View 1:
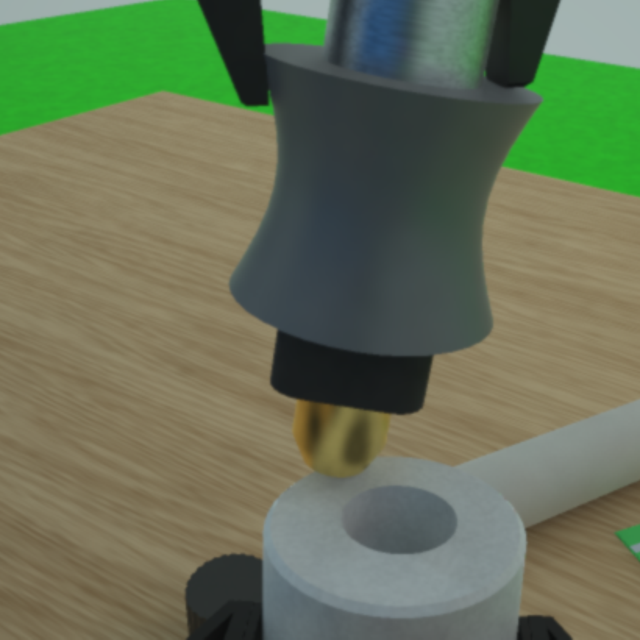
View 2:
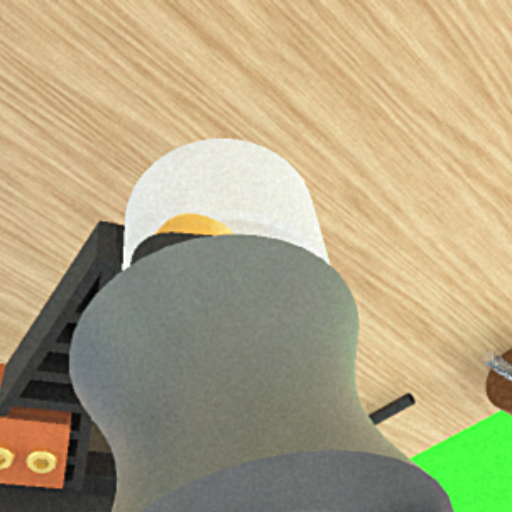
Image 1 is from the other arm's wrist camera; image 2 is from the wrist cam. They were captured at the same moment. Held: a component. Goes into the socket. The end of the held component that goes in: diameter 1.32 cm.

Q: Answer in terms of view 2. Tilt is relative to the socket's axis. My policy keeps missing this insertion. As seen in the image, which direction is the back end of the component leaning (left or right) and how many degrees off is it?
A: Right, 7 degrees

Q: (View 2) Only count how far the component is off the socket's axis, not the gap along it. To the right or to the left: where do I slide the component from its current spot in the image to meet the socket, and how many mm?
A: To the right, 5.9 mm

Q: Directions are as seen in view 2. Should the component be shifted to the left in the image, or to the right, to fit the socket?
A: It should be shifted to the right.

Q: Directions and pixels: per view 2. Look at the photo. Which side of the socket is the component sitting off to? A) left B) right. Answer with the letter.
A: A

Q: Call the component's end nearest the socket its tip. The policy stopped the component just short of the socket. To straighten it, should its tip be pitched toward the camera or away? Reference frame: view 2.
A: Its tip should be pitched away from the camera.

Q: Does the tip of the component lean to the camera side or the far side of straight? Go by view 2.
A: It leans to the camera side, by 2°.

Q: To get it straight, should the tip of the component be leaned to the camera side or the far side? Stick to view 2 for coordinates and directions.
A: Lean it 2° to the far side.

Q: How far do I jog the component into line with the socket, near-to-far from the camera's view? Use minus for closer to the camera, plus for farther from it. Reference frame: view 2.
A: +13.3 mm

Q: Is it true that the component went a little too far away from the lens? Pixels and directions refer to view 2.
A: No
